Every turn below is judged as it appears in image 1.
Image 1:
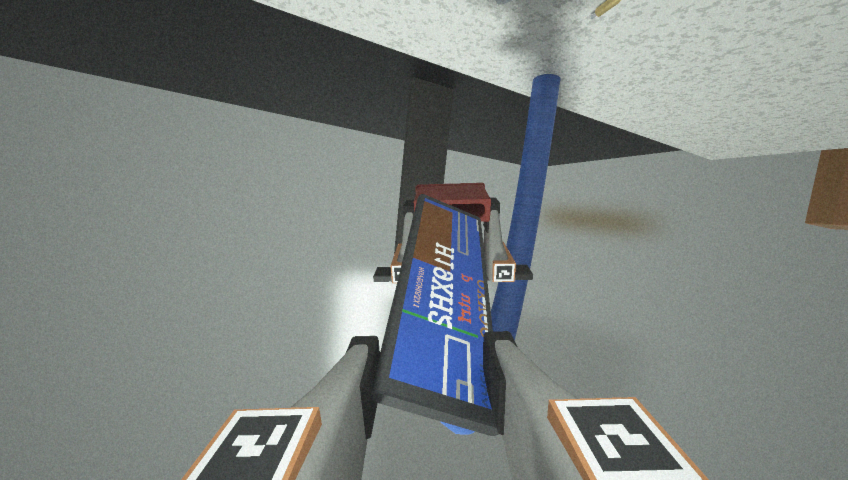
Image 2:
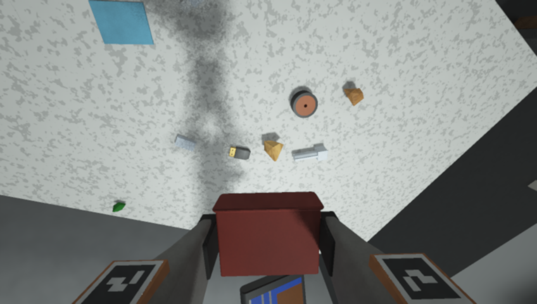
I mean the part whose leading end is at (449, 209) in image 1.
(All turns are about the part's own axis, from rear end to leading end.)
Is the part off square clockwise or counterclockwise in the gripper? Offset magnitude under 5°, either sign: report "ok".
Clockwise
